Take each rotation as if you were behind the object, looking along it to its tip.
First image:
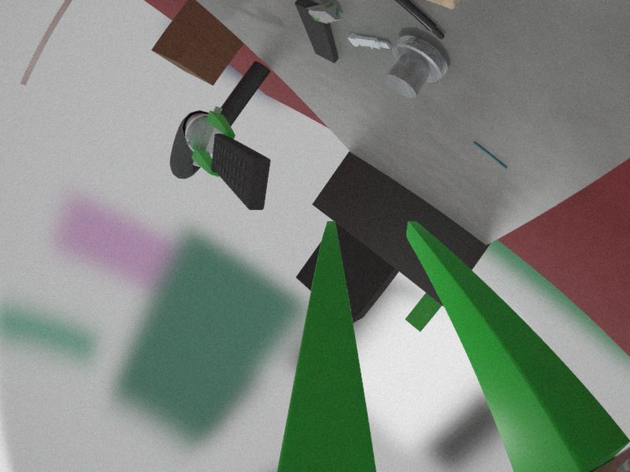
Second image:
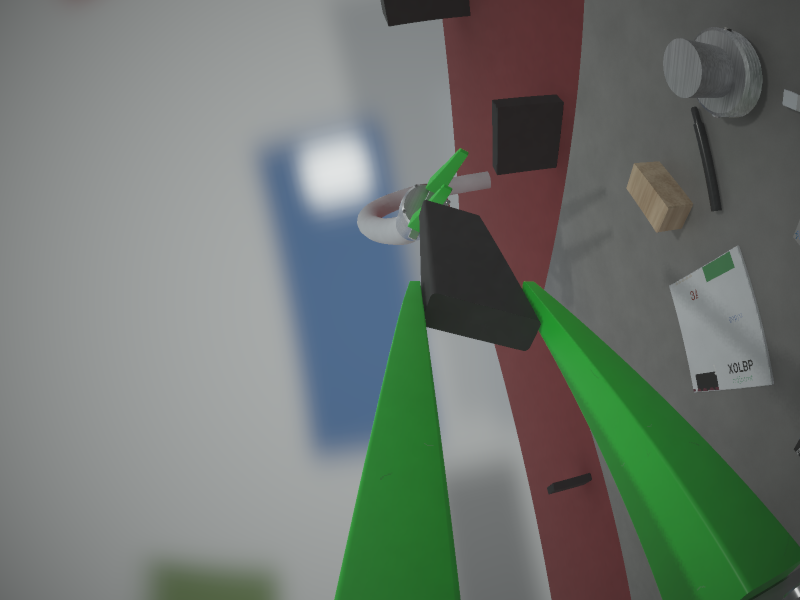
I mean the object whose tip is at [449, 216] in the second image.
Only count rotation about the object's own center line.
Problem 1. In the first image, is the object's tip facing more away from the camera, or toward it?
toward
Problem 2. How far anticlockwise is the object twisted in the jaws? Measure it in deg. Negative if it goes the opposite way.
-15.0
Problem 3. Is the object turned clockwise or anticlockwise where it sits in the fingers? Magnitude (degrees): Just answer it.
15.0° clockwise
